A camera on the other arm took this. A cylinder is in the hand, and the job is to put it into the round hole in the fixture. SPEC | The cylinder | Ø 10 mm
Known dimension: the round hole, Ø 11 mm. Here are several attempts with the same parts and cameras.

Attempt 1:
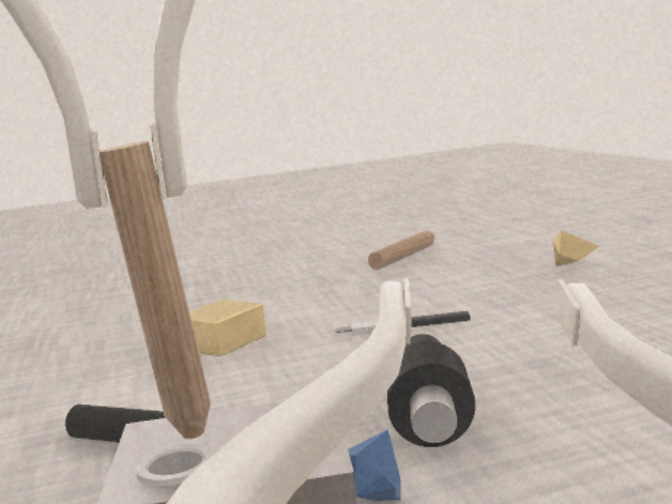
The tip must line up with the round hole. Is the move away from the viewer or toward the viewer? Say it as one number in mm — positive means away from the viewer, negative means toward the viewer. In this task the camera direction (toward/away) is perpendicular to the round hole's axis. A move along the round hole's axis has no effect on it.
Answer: -6.4
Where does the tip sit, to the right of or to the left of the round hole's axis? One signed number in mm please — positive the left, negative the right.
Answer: -4.6
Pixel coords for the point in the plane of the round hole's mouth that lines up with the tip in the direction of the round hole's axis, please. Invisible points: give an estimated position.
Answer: (195, 444)

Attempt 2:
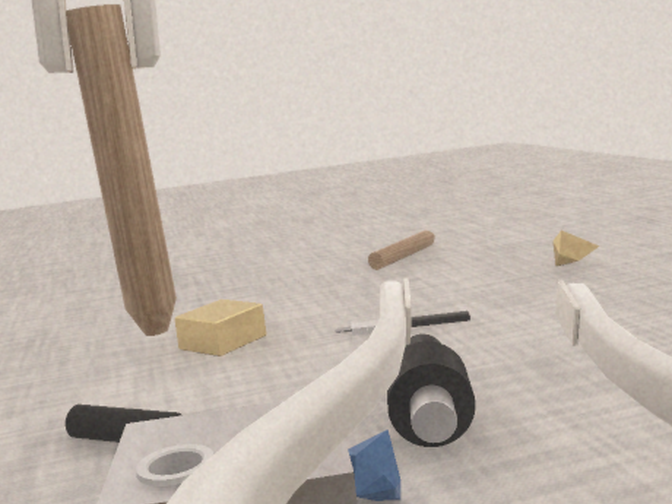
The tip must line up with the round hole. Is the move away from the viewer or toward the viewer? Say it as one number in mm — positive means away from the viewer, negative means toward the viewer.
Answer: +2.4
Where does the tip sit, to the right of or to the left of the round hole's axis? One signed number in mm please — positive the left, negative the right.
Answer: -0.1
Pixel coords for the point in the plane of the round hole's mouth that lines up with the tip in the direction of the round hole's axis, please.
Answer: (176, 465)

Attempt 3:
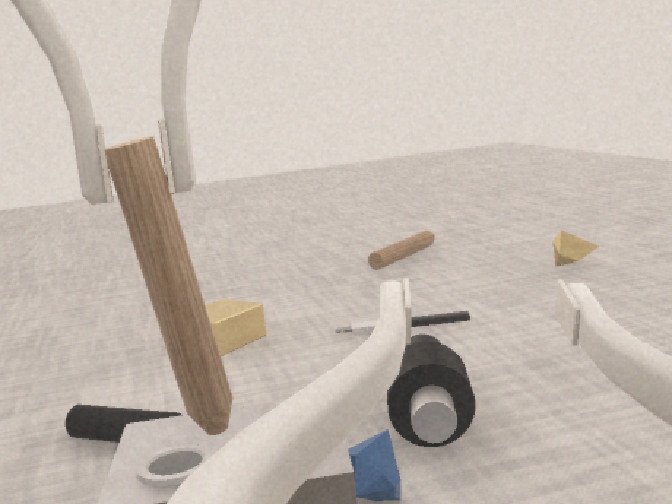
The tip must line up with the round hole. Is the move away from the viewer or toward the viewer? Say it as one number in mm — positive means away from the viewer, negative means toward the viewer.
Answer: -3.2
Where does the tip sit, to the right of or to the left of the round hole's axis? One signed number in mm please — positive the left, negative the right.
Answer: -9.5
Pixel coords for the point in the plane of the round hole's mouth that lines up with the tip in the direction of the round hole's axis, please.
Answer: (219, 445)

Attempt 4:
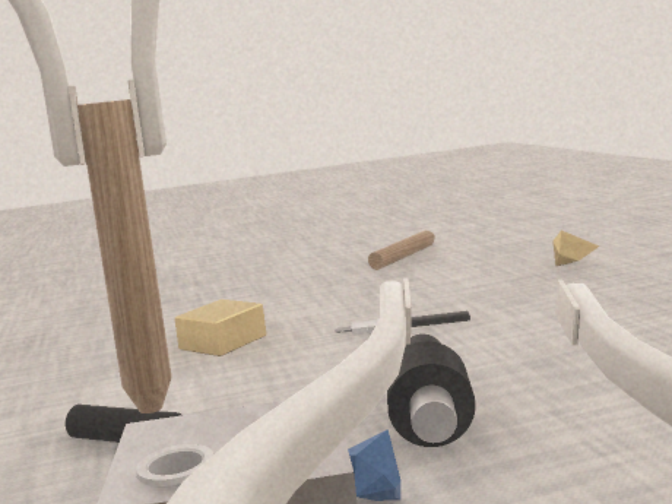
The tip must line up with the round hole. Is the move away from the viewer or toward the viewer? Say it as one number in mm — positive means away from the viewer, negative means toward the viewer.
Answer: -2.3
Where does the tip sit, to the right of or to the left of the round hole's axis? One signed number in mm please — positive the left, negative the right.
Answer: +3.2
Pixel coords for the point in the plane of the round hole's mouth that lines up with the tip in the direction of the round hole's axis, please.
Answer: (158, 460)
